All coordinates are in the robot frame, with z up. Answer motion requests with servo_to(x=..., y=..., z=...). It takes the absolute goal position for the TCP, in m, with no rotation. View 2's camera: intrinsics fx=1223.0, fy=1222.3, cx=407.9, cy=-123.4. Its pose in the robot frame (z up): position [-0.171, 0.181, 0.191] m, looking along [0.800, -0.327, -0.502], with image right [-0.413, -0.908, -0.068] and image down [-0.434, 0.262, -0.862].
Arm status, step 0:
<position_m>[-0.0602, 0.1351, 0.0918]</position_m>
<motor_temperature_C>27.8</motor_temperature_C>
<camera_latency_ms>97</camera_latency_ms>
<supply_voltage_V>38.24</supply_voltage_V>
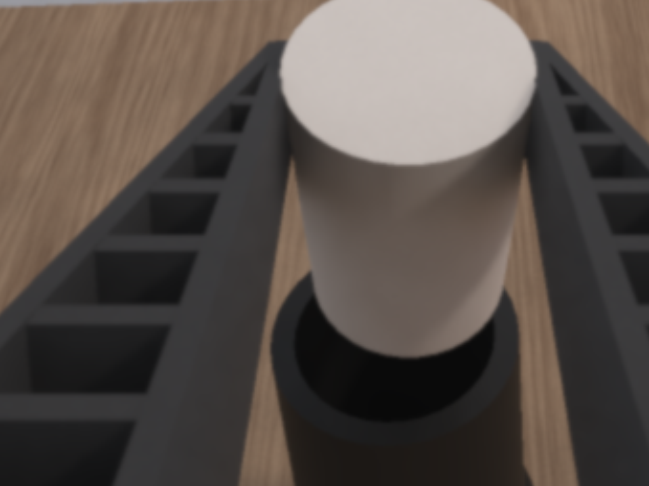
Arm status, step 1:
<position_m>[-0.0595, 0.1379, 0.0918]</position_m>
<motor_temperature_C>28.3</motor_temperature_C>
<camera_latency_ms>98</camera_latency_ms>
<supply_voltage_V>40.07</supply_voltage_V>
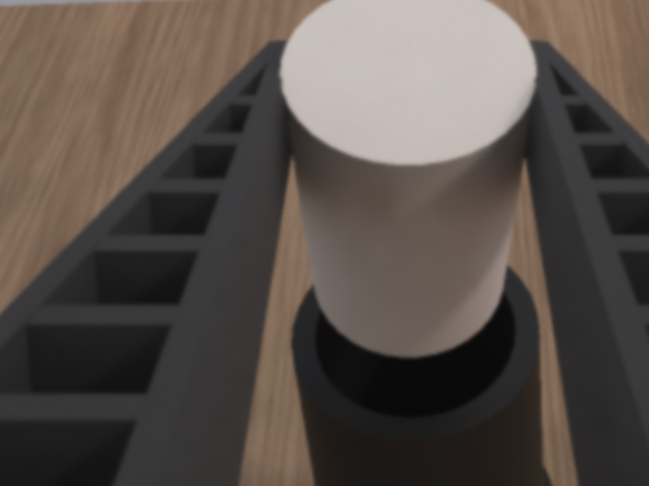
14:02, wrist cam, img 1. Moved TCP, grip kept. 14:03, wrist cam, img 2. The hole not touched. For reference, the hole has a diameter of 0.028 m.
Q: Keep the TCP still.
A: servo_to(x=-0.0595, y=0.1379, z=0.0918)
